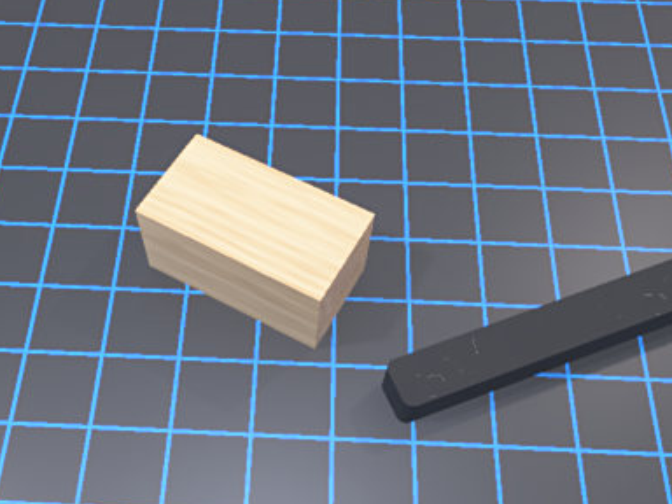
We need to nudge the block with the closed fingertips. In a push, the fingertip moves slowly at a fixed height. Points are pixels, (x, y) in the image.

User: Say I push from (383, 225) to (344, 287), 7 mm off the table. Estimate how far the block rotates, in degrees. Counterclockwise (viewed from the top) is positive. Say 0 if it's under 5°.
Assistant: -31
